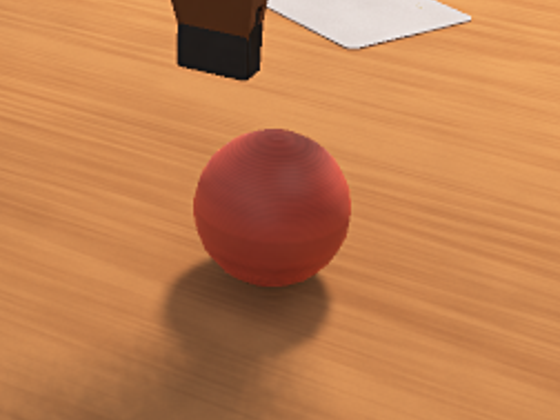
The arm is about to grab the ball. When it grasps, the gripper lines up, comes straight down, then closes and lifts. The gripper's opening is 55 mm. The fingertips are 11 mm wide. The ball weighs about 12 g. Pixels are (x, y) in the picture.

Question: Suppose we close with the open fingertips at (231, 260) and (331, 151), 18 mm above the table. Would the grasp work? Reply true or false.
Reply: true
